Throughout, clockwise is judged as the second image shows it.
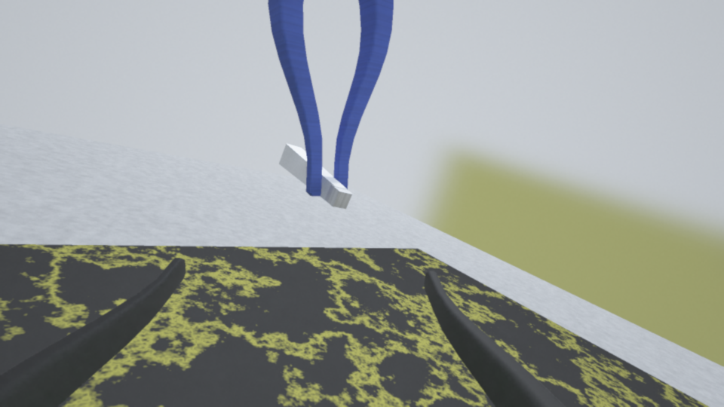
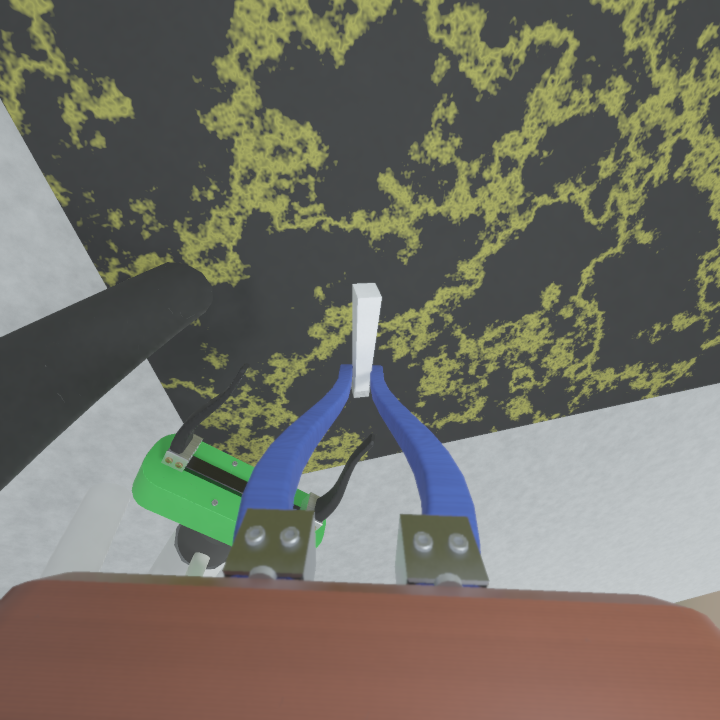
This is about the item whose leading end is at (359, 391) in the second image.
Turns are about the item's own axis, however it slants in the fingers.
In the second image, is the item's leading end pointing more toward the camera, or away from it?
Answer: Away
